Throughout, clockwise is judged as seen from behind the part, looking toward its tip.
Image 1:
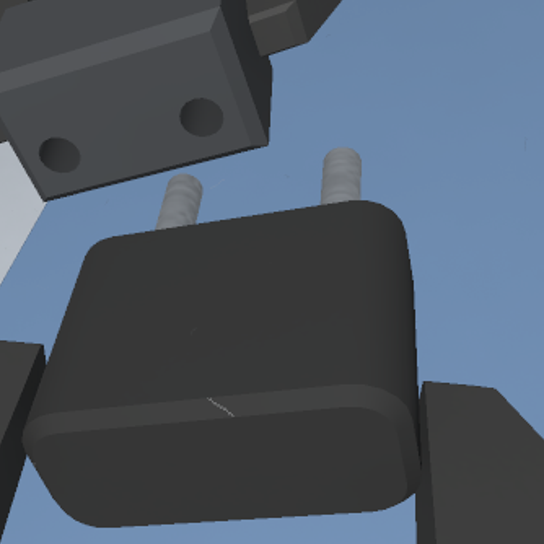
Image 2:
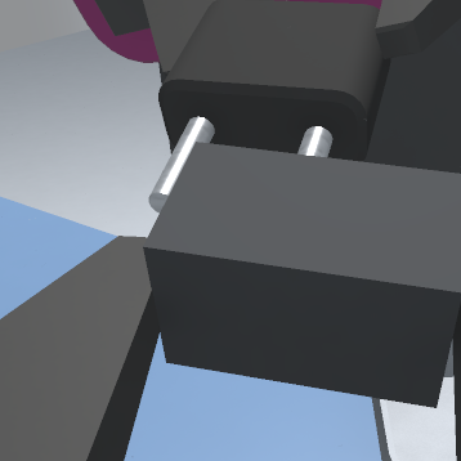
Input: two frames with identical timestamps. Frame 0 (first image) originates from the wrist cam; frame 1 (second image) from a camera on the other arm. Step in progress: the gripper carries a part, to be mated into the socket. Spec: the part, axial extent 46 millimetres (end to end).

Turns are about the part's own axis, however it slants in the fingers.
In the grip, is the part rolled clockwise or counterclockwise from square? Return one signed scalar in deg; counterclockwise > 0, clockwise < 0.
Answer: 16
